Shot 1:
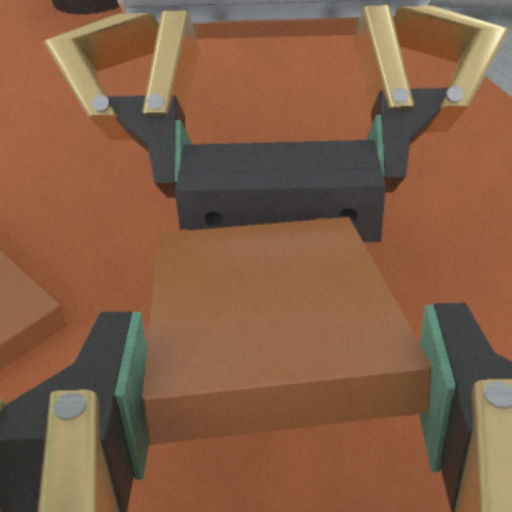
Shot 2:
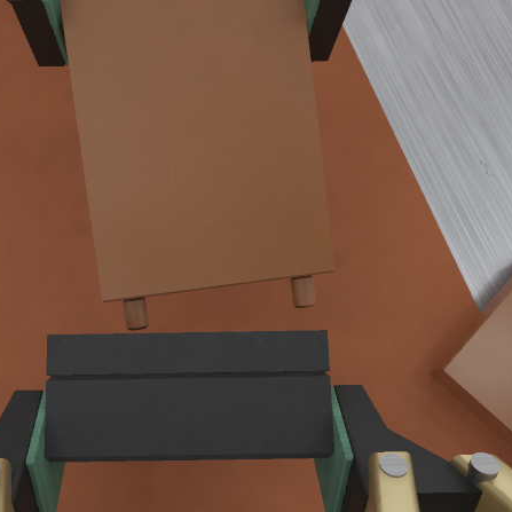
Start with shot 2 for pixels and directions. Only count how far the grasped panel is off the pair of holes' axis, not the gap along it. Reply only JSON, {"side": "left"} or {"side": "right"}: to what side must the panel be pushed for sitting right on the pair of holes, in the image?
{"side": "left"}
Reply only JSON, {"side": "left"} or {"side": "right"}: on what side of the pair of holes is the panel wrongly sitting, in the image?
{"side": "right"}
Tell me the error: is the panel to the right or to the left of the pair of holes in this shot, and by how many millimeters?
To the right, 7 millimeters
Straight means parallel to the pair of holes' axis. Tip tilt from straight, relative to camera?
15° away from the camera.
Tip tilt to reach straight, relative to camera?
15° toward the camera.
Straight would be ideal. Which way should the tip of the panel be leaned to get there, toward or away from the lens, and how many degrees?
Toward the lens, 15°
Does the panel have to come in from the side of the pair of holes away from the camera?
Yes
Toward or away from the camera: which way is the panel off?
Away from the camera
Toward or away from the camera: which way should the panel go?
Toward the camera
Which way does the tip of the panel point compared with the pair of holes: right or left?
Right
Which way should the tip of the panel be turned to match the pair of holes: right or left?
Left
